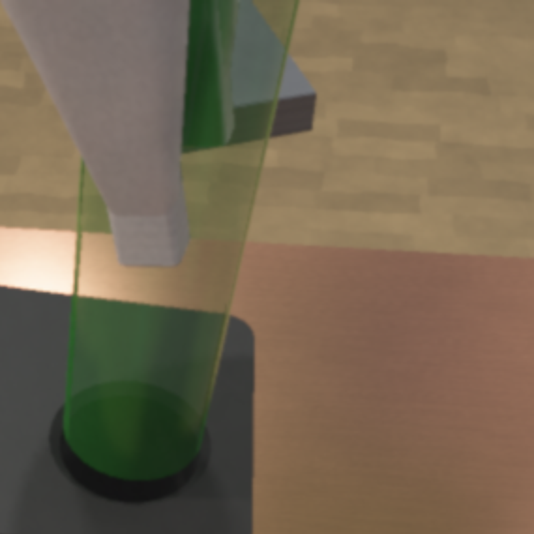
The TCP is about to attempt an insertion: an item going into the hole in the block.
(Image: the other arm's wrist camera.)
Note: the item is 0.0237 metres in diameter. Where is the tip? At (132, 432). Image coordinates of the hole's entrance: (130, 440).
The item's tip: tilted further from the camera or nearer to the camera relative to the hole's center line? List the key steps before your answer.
If it were straight, the item would be seen about 41° from end-on
It's seen about 46° from end-on
Its back end leans 46 - 41 = 5° further from the camera, so its tip points nearer to the camera
Answer: nearer
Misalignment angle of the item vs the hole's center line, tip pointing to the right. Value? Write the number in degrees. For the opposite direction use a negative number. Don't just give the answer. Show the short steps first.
Tip at (132, 432)
50 mm back along its center line: (171, 159)
If it were straight, that would be at (164, 174)
The difference has a component of 5.9 px to the right
At about 7.73 px/mm, that's 5.9 / 7.73 = 0.8 mm
Its back end leans asin(0.8 / 50) = 1° that way, so its tip points to the left
Answer: -1
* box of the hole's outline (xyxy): [59, 388, 200, 496]
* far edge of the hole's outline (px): (137, 389)
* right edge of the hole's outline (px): (200, 449)
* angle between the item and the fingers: 16°
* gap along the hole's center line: 2.4 mm
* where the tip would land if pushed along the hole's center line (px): (131, 441)
